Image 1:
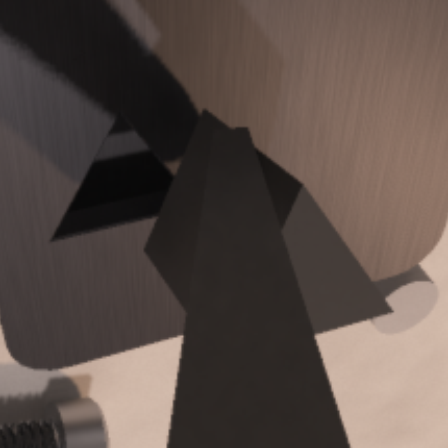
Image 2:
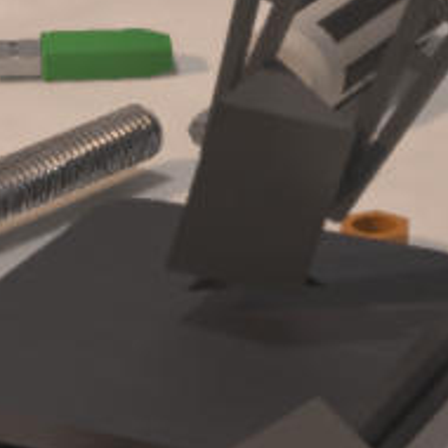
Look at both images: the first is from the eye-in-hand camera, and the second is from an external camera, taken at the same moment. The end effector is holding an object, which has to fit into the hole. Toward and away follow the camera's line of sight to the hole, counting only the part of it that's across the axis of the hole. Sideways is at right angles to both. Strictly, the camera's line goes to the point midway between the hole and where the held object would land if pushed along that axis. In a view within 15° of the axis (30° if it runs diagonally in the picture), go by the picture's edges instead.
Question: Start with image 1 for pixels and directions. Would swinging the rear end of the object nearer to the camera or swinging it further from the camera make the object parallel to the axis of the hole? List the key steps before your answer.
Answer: Leading end at [211, 192]
30 mm back along its center line: [298, 278]
If it were straight, that would be at [297, 334]
The difference has a component of 40.1 px nearer to the camera
At about 4.76 px/mm, that's 40.1 / 4.76 = 8.4 mm
Its rear end leans asin(8.4 / 30) = 16° that way, so its leading end points further from the camera
Answer: further
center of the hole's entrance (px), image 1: [124, 189]
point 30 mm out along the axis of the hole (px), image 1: [192, 327]
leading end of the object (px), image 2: [230, 261]
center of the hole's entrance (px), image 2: [253, 271]
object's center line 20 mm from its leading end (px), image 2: [262, 161]
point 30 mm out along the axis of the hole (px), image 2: [253, 108]
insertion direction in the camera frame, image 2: [0.00, 0.93, 0.38]
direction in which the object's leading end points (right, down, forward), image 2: [-0.28, 0.84, 0.47]
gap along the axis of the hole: 6.7 mm
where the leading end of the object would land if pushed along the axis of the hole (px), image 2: [230, 298]
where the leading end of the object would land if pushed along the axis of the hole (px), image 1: [196, 166]
